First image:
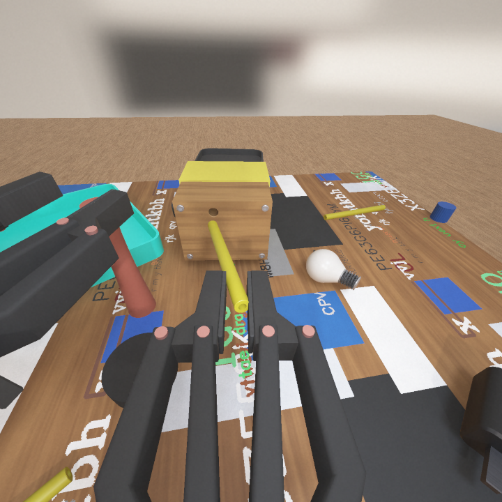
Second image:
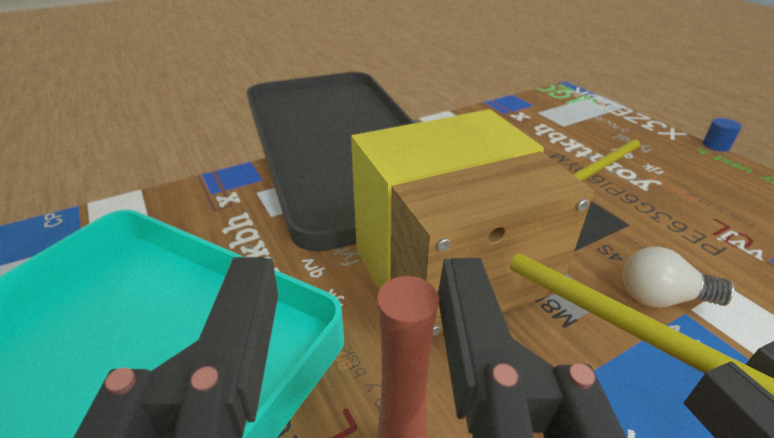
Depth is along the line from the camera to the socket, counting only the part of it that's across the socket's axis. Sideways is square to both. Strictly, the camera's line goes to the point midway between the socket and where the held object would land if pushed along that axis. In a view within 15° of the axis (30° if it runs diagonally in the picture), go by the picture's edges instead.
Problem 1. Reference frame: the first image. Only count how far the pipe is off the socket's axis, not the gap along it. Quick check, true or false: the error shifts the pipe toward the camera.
False
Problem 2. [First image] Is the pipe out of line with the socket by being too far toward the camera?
No
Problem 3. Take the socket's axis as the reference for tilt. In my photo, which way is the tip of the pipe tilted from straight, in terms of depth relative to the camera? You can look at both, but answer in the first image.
Away from the camera
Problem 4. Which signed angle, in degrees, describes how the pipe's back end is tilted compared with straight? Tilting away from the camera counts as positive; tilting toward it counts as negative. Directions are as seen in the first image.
-13°
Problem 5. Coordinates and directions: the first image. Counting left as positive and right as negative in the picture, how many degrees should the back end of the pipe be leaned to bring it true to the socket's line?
11°
